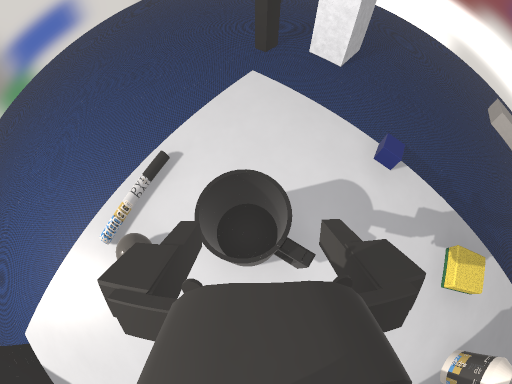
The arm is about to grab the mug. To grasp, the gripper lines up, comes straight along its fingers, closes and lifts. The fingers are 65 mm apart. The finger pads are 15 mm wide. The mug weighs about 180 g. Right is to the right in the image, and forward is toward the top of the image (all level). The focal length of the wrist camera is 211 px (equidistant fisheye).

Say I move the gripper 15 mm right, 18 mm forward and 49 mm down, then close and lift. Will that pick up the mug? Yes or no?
Yes

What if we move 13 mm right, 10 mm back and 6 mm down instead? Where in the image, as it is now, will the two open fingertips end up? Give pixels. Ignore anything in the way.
(224, 254) and (338, 250)

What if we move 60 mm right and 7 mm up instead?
(315, 231) and (411, 223)

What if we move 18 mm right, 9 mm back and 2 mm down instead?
(233, 252) and (348, 247)

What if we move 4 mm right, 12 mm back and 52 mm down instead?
(222, 261) and (306, 259)

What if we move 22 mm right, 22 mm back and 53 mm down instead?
(245, 274) and (328, 270)

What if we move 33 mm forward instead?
(205, 178) and (314, 177)

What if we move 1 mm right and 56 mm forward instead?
(211, 146) and (312, 145)

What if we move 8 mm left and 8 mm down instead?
(191, 235) and (303, 235)
